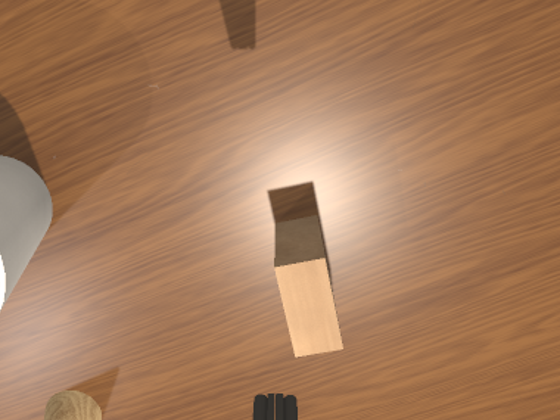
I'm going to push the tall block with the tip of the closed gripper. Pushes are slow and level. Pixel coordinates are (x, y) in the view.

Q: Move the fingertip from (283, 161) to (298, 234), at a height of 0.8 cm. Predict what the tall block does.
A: It slides along with almost no turn.
